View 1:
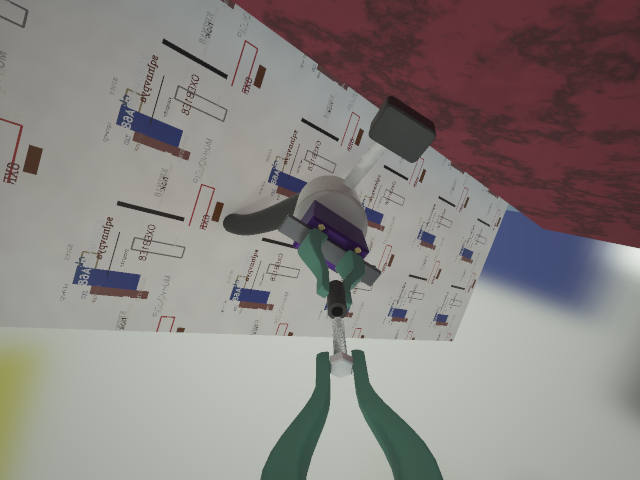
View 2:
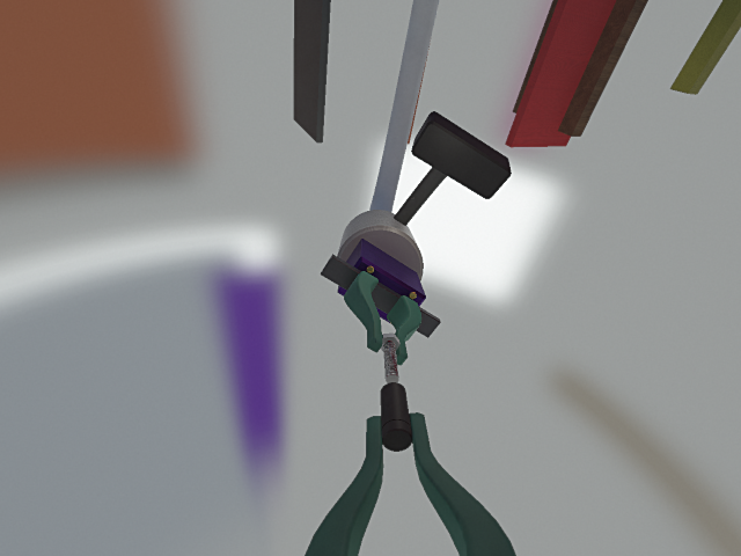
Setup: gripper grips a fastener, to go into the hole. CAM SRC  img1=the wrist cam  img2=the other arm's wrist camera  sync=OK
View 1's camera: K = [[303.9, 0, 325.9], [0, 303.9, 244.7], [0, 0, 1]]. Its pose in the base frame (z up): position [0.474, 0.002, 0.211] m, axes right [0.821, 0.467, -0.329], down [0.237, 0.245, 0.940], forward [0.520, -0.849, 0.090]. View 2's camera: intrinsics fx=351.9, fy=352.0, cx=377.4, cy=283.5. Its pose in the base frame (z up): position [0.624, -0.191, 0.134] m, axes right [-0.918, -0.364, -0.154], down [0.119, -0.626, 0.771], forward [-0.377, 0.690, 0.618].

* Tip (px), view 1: [337, 321]
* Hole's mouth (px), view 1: [337, 311]
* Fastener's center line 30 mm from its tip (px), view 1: [341, 366]
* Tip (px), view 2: [392, 379]
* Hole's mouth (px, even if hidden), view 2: [393, 392]
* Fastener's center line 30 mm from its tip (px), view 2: [389, 342]
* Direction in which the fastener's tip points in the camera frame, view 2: [0.02, 0.38, -0.92]
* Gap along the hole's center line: 8 mm
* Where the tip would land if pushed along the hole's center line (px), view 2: [393, 392]
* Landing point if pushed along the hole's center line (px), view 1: [337, 311]

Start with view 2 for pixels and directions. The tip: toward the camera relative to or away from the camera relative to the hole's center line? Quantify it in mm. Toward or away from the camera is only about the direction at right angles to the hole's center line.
0 mm
